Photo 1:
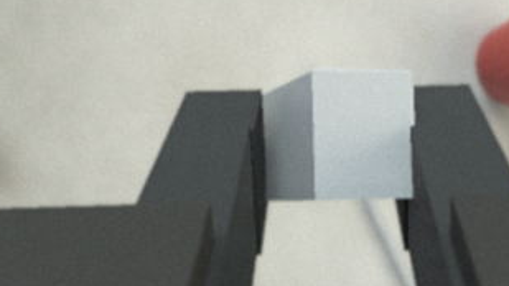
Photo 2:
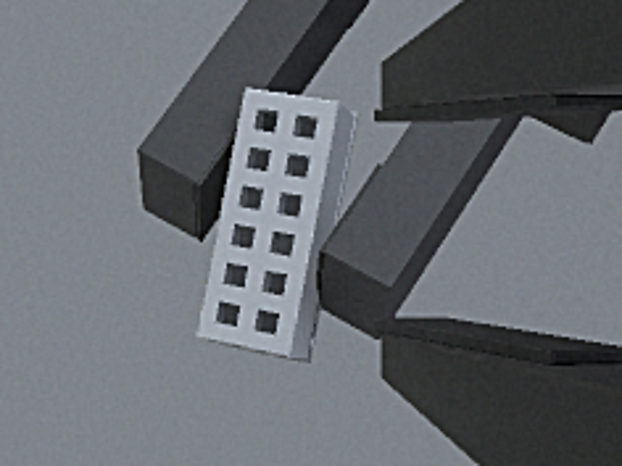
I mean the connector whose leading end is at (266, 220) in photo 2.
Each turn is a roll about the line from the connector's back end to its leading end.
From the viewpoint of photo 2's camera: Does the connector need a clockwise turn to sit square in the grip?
Yes
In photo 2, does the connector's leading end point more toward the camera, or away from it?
Toward
